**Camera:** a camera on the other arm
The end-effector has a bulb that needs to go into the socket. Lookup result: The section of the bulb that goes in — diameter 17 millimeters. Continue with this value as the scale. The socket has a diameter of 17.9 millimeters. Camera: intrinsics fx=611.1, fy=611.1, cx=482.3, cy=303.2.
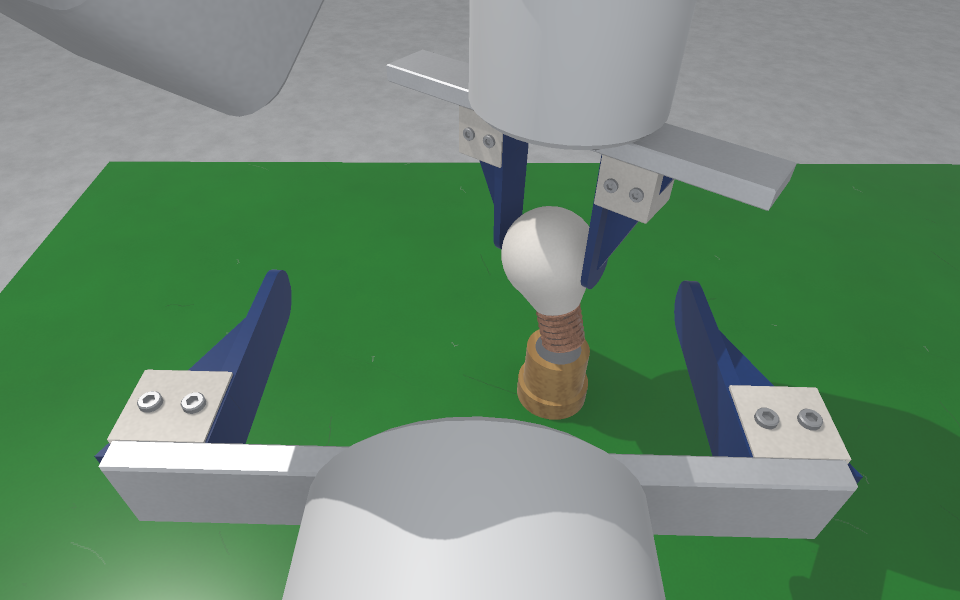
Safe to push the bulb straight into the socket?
No. Swing the bulb's back end 16 degrees right and 9 degrees towards the camera, pivoting on its bottom. Shift the bulb 1.6 mm left and 0.7 mm away from the camera. Then guide it straight in.
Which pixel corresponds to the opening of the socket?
(558, 347)
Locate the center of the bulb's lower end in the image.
(563, 341)
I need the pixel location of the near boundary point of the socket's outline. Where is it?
(555, 363)
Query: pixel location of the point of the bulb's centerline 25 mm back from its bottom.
(554, 284)
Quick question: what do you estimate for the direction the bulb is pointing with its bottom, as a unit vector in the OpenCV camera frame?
[0.20, 0.85, 0.48]
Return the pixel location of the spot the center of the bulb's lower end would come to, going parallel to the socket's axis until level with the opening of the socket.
(562, 349)
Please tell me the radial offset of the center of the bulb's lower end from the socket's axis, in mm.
1.7
